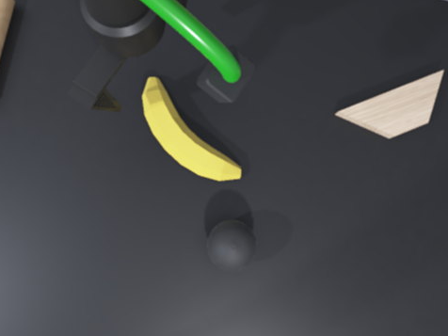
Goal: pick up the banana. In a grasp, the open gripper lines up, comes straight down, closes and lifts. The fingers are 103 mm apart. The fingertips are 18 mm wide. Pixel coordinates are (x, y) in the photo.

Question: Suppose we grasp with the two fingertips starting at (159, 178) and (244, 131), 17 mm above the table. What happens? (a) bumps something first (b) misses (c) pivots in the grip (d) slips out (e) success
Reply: d
